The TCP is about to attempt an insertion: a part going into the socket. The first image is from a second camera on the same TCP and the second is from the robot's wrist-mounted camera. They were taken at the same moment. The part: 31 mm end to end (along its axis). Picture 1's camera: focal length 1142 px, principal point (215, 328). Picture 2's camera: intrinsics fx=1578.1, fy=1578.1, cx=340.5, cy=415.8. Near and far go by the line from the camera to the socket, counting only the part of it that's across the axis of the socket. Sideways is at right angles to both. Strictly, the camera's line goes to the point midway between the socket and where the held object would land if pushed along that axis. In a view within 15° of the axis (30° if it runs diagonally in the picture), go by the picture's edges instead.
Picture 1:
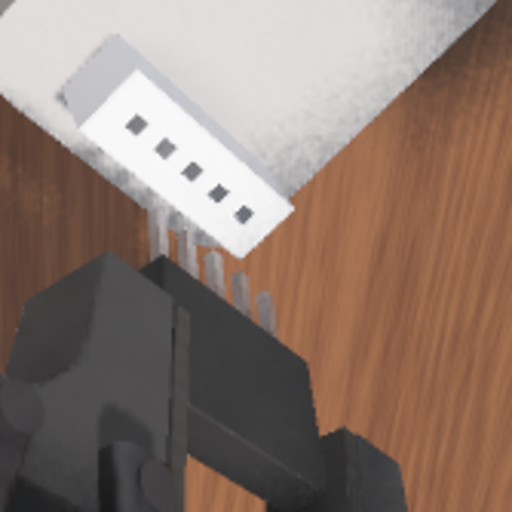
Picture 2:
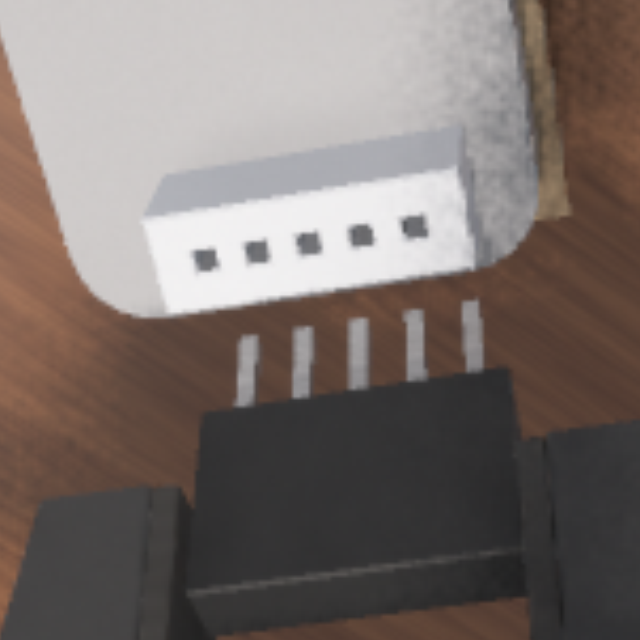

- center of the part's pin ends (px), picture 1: (212, 256)
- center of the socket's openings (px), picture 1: (192, 172)
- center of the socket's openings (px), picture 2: (308, 245)
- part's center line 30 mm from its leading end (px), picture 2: (361, 589)
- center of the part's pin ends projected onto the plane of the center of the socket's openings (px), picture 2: (367, 280)
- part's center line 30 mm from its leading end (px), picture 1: (232, 455)
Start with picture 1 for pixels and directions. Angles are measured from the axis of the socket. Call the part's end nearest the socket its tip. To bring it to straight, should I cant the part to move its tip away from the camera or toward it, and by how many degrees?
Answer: Tip away from the camera, 7°
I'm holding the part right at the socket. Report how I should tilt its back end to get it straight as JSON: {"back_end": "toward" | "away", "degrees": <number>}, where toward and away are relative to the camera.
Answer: {"back_end": "toward", "degrees": 7}
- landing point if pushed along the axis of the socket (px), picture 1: (193, 217)
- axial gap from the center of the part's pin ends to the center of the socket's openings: 9.5 mm
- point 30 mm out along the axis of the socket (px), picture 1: (265, 305)
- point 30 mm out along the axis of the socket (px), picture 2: (268, 401)
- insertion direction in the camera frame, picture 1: [-0.27, -0.58, 0.77]
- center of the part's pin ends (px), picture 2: (359, 325)
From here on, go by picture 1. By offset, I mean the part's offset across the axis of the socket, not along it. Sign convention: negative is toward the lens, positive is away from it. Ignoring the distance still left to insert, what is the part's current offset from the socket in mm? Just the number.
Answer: 6.0
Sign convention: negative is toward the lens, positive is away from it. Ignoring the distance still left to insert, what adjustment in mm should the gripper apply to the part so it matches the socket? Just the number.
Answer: -6.0
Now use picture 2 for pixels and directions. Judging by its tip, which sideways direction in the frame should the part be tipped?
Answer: Right
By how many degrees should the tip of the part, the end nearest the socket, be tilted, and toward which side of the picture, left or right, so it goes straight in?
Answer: 7° to the right
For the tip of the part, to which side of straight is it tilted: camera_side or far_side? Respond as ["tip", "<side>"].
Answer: ["tip", "camera_side"]
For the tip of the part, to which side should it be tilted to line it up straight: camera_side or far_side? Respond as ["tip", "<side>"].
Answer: ["tip", "far_side"]
